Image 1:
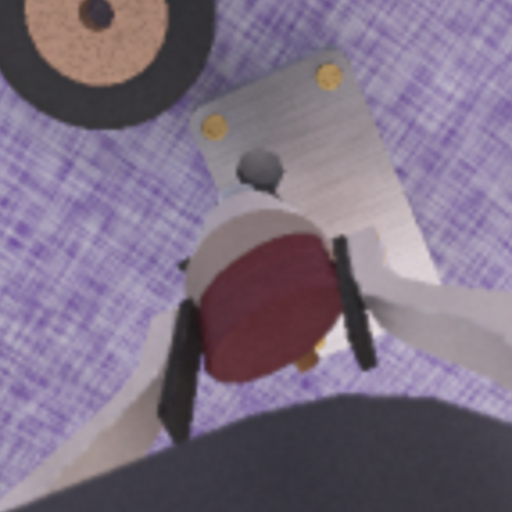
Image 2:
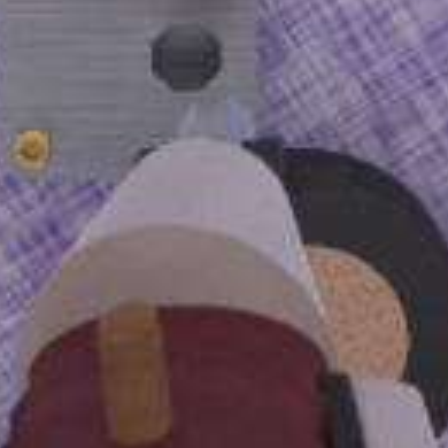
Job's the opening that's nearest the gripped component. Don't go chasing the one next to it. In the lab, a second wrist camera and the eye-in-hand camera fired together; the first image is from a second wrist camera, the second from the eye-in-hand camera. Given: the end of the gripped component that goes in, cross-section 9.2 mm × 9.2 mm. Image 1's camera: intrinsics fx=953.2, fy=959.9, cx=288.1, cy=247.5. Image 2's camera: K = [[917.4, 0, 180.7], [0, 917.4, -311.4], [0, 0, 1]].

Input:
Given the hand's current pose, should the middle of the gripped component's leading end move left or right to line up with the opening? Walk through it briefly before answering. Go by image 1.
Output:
Leading end at x=238, y=203, opening at x=260, y=171
Gap along the axis ≈ 20.7 mm
Pushed straight in, it lands at x=244, y=179
Its miss has a component of 15.6 px left
Scale that way ≈ 4.29 px/mm
Offset = 15.6 / 4.29 = 3.6 mm
Answer: Right
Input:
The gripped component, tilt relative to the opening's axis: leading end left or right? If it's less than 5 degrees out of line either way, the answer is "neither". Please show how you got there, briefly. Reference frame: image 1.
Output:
Leading end at x=238, y=203
50 mm back along its center line: x=265, y=295
If it were straight, that would be at x=219, y=289
The difference has a component of 45.4 px right
At about 6.11 px/mm, that's 45.4 / 6.11 = 7.4 mm
Its tail end leans asin(7.4 / 50) = 9° that way, so its leading end points left
Answer: Left
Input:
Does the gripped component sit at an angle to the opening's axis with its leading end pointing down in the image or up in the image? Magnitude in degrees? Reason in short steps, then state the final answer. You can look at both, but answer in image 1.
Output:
Leading end at x=238, y=203
50 mm back along its center line: x=265, y=295
If it were straight, that would be at x=219, y=289
The difference has a component of 7.4 px down in the image
At about 5.75 px/mm, that's 7.4 / 5.75 = 1.3 mm
Its tail end leans asin(1.3 / 50) = 1° that way, so its leading end points up in the image
Answer: 1 degree up
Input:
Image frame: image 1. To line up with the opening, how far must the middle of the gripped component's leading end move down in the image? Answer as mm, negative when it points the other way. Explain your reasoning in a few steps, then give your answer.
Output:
Leading end at x=238, y=203, opening at x=260, y=171
Gap along the axis ≈ 20.7 mm
Pushed straight in, it lands at x=244, y=179
Its miss has a component of 7.5 px down in the image
Scale that way ≈ 4.2 px/mm
Offset = 7.5 / 4.2 = 1.8 mm
Answer: -1.8
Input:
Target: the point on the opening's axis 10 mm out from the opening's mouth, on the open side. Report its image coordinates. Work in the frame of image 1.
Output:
x=258, y=182
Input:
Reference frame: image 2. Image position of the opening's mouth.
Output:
x=186, y=56
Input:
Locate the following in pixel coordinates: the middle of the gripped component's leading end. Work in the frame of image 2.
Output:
x=219, y=131
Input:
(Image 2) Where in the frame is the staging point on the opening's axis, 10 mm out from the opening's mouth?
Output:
x=187, y=90
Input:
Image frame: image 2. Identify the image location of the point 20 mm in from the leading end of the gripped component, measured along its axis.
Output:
x=203, y=217
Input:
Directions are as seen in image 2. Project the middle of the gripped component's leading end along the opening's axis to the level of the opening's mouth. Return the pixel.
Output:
x=213, y=55
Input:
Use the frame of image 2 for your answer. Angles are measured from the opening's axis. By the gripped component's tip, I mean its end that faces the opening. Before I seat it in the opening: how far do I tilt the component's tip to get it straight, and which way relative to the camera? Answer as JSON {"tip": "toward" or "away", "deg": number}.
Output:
{"tip": "toward", "deg": 5}
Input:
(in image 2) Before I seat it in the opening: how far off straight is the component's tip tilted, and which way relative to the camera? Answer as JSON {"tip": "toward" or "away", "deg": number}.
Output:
{"tip": "away", "deg": 5}
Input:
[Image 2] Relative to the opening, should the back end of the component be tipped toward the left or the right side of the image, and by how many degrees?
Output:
Toward the right side, 7 degrees
